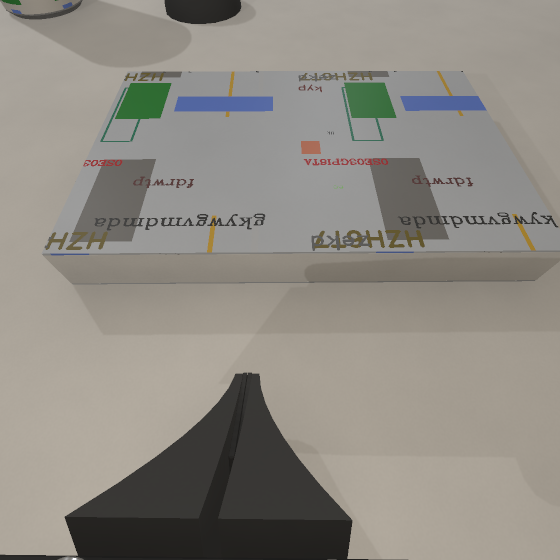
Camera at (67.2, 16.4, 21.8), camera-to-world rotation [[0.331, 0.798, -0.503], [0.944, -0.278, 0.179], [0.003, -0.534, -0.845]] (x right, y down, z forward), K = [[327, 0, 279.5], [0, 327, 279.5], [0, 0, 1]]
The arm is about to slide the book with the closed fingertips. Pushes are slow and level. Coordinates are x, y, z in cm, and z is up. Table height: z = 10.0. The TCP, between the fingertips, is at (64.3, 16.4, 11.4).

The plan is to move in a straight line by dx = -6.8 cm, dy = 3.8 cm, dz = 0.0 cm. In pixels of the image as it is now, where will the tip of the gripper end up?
(287, 203)

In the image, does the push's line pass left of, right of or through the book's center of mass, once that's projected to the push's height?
Through it

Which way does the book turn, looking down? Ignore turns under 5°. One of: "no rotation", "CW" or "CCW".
no rotation

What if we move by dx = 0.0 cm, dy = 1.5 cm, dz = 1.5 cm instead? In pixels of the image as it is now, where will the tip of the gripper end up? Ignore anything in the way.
(295, 347)

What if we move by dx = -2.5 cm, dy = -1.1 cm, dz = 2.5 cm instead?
(177, 286)

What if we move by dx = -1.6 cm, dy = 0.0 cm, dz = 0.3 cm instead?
(233, 330)

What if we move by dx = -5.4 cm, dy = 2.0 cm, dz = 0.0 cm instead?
(257, 238)

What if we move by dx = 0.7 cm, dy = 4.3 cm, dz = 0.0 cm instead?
(381, 358)

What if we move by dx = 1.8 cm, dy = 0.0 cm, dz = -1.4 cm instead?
(267, 446)
